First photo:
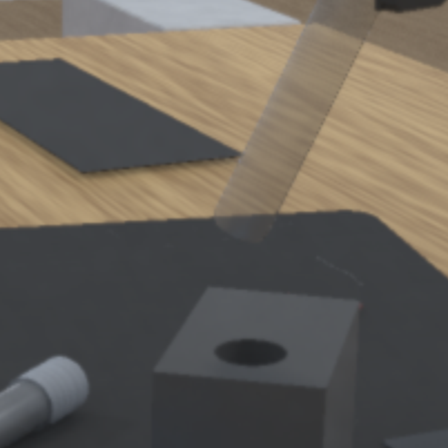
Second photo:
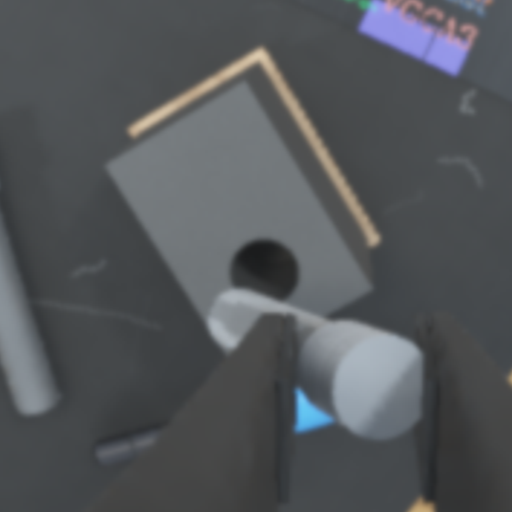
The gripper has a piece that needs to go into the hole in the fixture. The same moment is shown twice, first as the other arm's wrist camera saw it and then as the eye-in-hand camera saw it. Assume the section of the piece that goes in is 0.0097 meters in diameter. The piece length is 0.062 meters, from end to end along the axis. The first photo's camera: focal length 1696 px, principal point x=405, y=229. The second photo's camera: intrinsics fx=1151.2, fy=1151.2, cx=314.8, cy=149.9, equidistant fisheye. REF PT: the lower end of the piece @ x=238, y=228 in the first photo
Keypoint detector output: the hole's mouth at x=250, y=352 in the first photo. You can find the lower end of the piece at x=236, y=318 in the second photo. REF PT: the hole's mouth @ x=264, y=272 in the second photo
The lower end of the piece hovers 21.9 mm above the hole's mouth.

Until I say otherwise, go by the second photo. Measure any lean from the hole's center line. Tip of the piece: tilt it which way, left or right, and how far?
17° to the right
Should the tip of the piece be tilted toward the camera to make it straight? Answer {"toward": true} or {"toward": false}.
{"toward": true}
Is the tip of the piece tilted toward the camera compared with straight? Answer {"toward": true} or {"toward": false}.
{"toward": false}
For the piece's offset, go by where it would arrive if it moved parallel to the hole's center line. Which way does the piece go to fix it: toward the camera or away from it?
Toward the camera, 2 mm.
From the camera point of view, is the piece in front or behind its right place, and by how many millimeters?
Behind, 2 mm
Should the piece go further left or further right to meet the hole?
right
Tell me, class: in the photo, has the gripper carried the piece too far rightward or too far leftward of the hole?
It has carried it too far leftward.
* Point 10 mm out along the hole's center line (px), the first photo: x=252, y=297
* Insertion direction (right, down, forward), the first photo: [-0.06, 0.95, 0.30]
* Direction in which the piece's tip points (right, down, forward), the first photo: [-0.45, 0.84, 0.32]
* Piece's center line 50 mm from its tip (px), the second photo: x=345, y=370
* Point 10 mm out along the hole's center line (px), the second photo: x=260, y=290
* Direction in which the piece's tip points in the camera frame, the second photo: [-0.32, 0.01, 0.95]
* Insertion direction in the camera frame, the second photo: [0.03, -0.19, 0.98]
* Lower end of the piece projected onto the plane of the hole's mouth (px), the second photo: x=247, y=277
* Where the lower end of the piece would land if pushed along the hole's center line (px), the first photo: x=234, y=349
